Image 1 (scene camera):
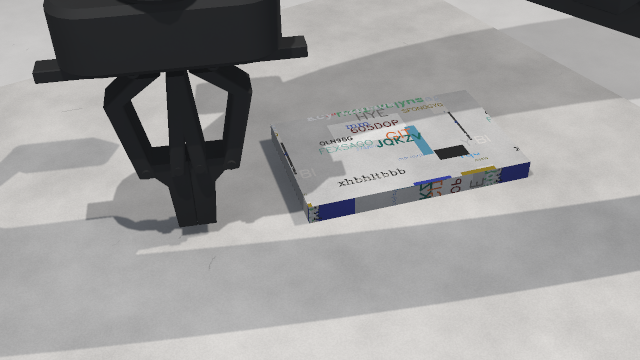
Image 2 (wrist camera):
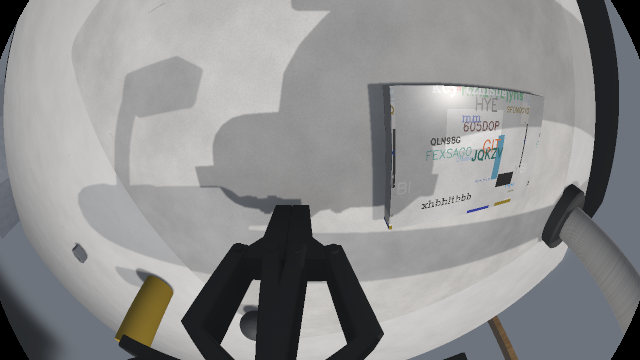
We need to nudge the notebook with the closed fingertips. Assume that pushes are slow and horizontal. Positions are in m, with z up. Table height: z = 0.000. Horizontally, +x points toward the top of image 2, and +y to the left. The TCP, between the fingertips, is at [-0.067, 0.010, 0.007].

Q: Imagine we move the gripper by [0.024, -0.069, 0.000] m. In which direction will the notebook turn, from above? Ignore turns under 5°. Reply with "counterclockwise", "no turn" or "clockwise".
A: no turn
